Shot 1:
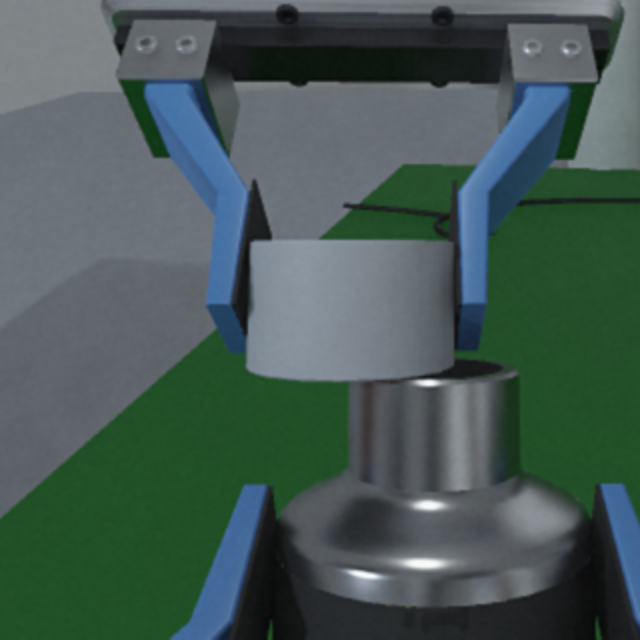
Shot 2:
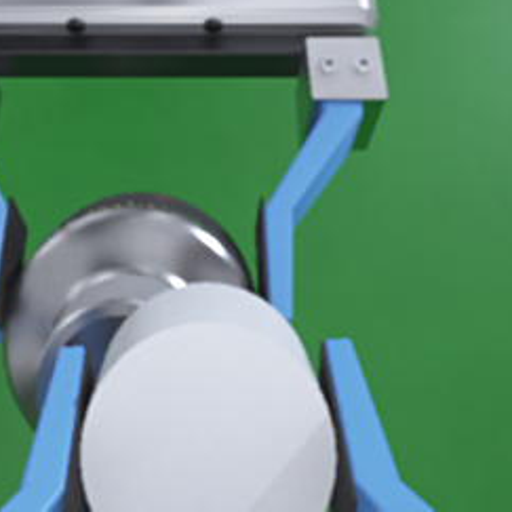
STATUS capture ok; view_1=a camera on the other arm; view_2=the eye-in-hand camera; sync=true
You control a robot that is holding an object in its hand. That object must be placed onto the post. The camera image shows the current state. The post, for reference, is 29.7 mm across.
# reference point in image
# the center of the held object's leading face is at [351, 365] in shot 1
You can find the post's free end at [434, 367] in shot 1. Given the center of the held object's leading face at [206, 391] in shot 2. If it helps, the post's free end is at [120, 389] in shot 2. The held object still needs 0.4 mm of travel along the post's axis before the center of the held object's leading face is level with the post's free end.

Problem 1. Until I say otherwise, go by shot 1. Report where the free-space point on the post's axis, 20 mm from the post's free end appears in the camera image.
[434, 252]

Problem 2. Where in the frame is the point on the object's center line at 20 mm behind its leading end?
[353, 250]

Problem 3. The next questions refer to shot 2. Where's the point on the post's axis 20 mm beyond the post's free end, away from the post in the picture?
[106, 446]

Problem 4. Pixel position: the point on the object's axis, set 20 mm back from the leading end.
[208, 449]

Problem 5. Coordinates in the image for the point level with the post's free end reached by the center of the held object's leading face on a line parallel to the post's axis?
[206, 390]

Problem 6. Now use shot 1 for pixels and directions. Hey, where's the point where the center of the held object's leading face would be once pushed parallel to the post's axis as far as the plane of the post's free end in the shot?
[351, 367]

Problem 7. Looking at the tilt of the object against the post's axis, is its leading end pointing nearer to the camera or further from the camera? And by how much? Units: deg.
0°

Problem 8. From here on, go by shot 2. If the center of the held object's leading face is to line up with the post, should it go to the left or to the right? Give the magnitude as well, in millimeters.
left, 14.4 mm
